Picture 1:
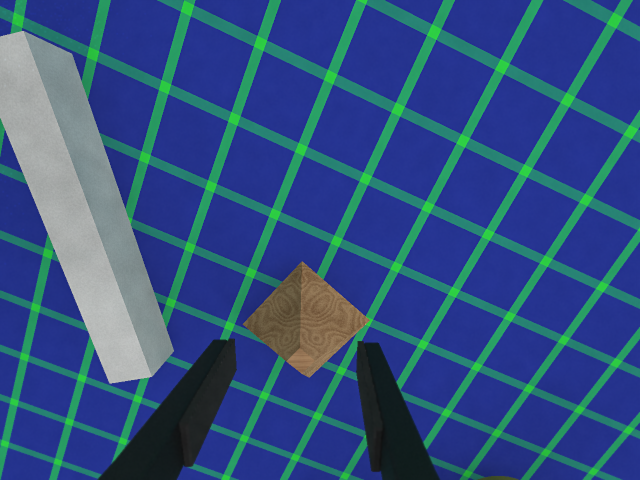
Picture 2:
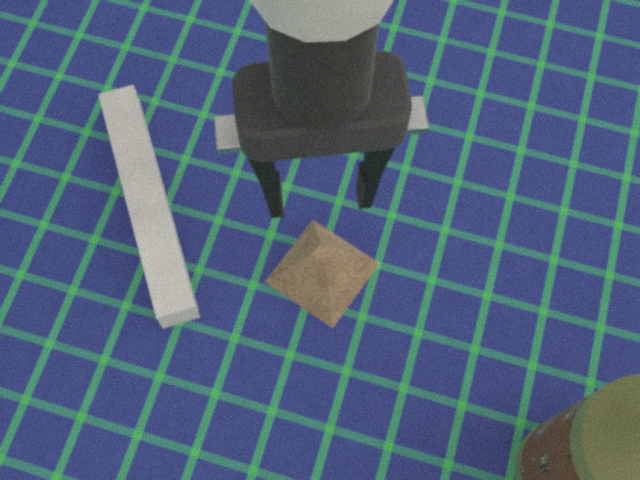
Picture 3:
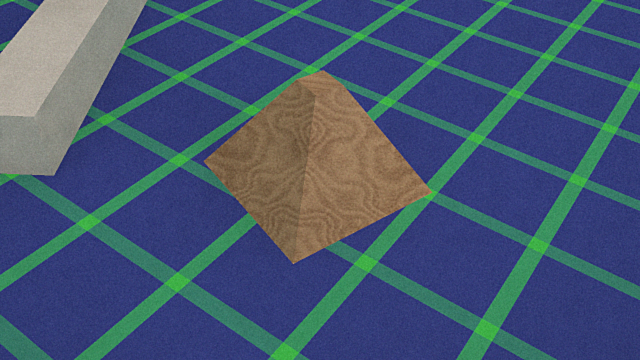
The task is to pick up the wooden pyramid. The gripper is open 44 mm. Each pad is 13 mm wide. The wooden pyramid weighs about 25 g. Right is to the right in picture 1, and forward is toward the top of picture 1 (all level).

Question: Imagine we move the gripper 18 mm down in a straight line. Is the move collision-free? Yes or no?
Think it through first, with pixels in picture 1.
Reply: Path of the gripper's tip: [296, 355] to [300, 328]
Height above the table: 62 mm to 43 mm
Nothing is in the way.
Answer: Yes
